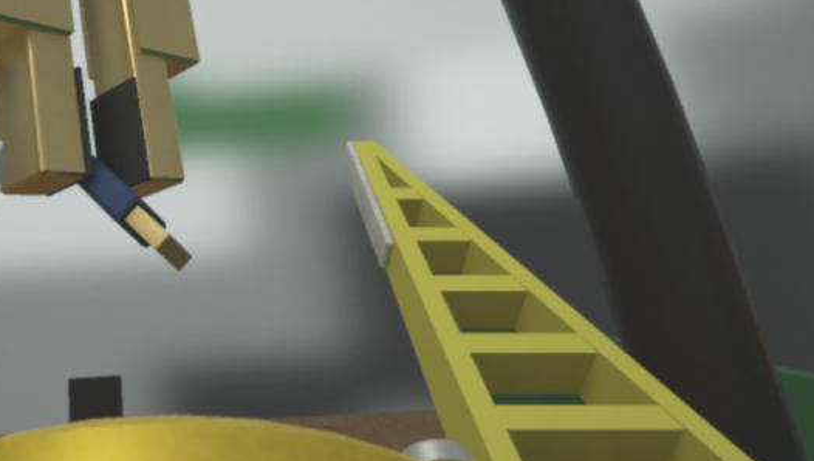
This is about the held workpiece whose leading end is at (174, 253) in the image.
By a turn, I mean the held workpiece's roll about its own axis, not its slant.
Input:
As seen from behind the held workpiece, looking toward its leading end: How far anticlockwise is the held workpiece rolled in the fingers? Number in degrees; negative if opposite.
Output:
31

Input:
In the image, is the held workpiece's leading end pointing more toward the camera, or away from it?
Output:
toward
